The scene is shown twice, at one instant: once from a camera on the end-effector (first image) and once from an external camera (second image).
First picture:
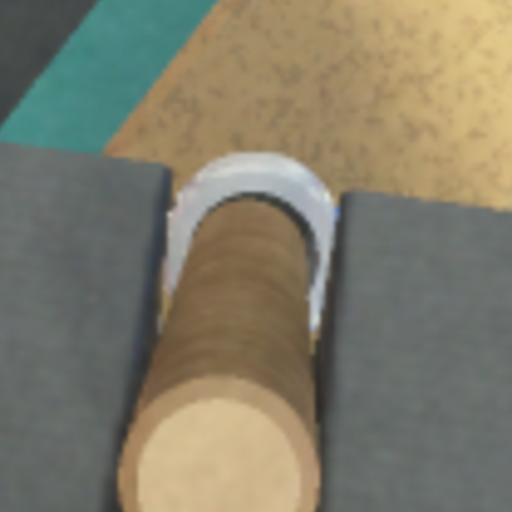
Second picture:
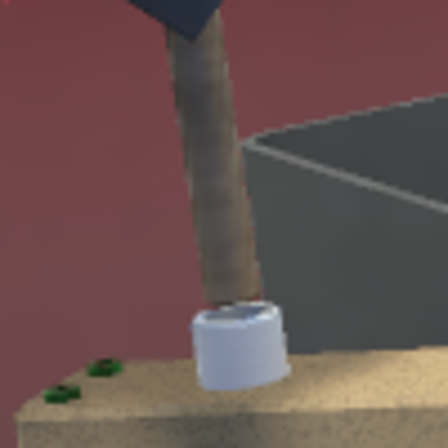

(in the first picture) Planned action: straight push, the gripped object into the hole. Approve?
Yes. It's lined up and straight, so push it straight in.
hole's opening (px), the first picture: (253, 258)
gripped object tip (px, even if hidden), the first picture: (247, 258)
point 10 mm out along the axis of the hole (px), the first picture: (251, 281)
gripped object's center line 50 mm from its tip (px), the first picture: (225, 427)
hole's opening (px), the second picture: (234, 313)
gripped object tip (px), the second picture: (233, 300)
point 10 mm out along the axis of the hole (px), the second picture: (222, 233)
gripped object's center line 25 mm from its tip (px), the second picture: (203, 97)
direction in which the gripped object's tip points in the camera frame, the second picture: [0.11, 0.98, 0.15]
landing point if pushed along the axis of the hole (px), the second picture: (235, 312)
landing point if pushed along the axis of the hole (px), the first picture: (247, 255)
